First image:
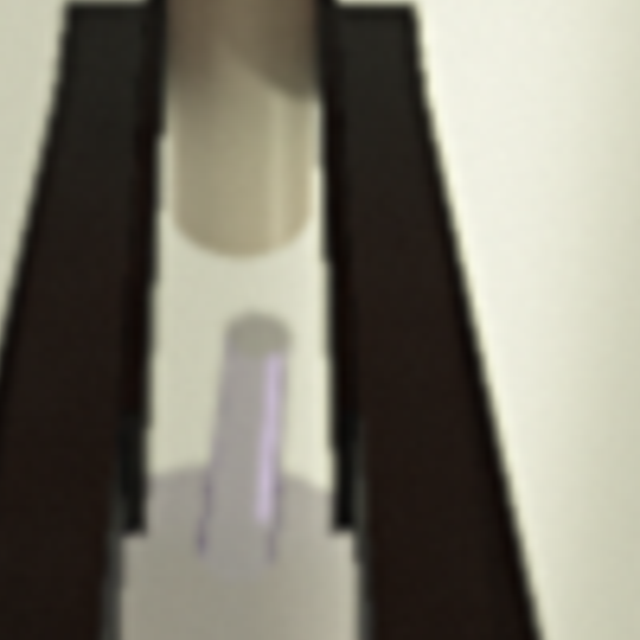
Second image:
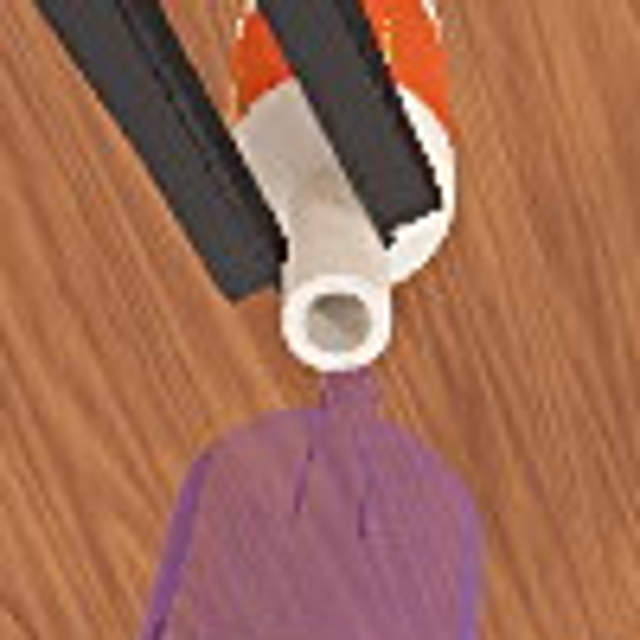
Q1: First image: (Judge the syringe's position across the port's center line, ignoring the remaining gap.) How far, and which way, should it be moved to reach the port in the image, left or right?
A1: 1.2 mm left
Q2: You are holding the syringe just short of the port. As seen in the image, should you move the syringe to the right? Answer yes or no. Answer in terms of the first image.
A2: No
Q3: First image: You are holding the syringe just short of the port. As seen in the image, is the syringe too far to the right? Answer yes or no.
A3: Yes
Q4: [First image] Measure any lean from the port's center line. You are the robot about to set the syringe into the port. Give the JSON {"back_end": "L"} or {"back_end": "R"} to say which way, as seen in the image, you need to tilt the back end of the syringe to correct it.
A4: {"back_end": "R"}
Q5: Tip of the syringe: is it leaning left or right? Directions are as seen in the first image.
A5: Right.
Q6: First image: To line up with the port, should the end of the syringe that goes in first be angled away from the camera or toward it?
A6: toward
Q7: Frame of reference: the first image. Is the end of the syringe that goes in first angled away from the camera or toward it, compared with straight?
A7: away
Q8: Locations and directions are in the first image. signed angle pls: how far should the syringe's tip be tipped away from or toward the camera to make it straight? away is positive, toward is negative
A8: -2°
